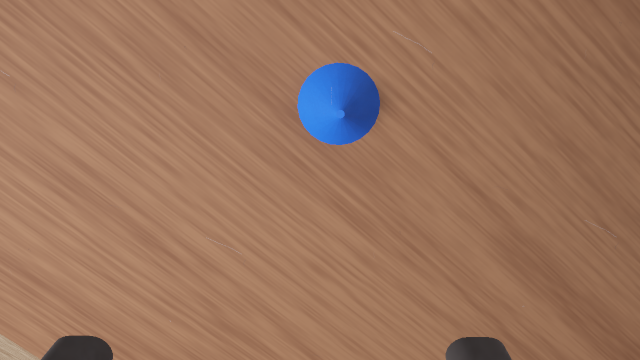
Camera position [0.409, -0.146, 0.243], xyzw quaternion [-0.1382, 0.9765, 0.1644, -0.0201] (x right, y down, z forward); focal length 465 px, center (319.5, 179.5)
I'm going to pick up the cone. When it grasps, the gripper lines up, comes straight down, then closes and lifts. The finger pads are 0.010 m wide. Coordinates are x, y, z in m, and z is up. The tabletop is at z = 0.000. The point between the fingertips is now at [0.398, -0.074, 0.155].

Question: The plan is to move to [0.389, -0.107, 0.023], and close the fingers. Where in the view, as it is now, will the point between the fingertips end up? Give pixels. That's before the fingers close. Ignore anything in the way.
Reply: [340, 115]

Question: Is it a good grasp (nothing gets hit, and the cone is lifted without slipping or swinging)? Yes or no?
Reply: No

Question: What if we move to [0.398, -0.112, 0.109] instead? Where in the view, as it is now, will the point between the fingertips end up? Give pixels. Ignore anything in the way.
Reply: [325, 144]

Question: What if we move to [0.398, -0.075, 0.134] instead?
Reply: [287, 295]

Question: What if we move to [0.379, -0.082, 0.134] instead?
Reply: [364, 293]

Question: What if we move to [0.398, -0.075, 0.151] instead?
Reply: [281, 335]

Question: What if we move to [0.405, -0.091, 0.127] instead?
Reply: [281, 228]

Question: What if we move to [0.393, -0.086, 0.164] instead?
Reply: [315, 342]
